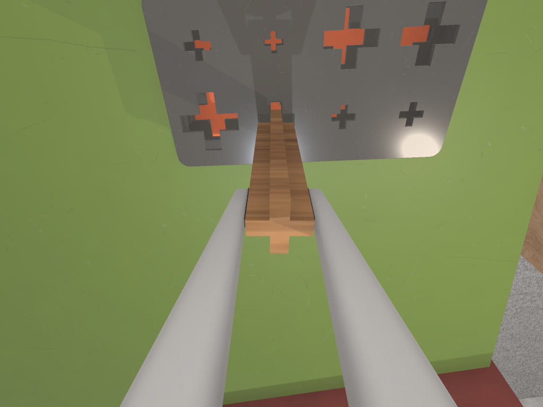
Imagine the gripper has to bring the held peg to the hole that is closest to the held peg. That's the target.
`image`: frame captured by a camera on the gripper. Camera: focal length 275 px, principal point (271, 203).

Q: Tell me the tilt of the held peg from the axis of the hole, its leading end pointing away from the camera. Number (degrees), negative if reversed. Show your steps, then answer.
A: If it were straight, the held peg would be seen about 17° from end-on
It's seen about 18° from end-on
Its rear end leans 18 - 17 = 1° away from the camera, so its leading end points towards the camera
Final answer: -1
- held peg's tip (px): (275, 127)
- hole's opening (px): (276, 120)
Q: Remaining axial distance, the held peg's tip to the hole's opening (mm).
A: Unclear at this size: about 2 to 25 mm. A closer look would help.
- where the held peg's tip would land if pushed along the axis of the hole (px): (275, 123)
